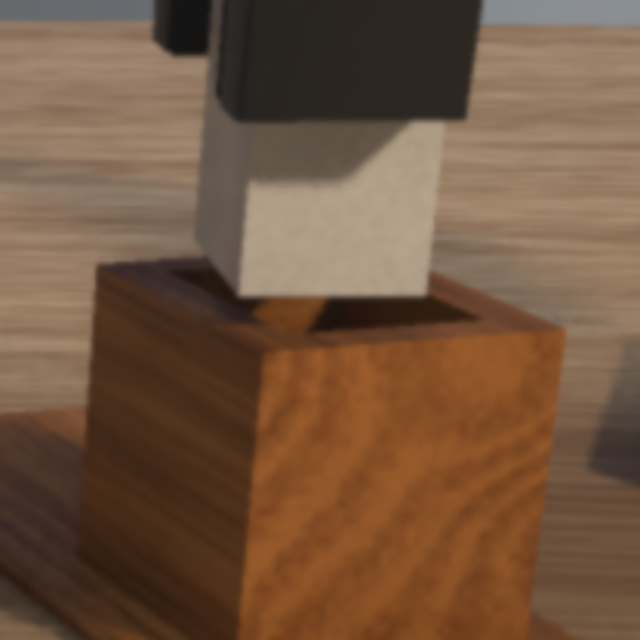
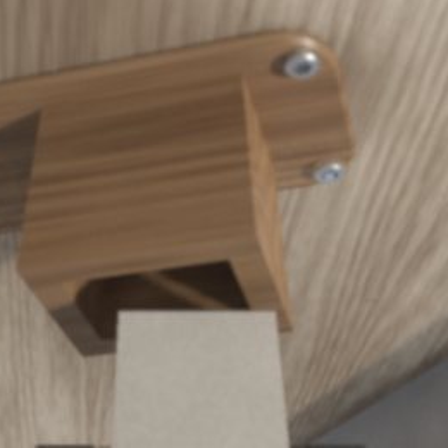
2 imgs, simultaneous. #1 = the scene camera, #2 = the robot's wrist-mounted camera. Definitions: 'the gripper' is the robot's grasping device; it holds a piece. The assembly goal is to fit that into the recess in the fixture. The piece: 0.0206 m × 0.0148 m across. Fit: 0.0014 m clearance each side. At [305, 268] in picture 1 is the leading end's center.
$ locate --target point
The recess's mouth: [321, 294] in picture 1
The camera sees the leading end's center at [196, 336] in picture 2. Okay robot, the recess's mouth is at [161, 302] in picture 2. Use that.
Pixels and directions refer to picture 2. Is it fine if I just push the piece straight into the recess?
Not yet. Roll the piece 15.3° counterclockwise, as seen from its back end. Move the piece 5 mm left and 3 mm towards the camera. Then push it straight in.
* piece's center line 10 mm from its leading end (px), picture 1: [316, 145]
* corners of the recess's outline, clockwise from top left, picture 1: [166, 271], [350, 258], [486, 320], [290, 334]
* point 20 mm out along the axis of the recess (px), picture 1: [344, 52]
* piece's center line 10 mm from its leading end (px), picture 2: [197, 416]
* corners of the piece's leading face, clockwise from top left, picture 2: [119, 310], [275, 310], [266, 360], [123, 360]
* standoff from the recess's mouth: 3 mm
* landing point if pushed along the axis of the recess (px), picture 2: [195, 311]
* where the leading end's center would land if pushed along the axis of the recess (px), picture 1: [301, 308]
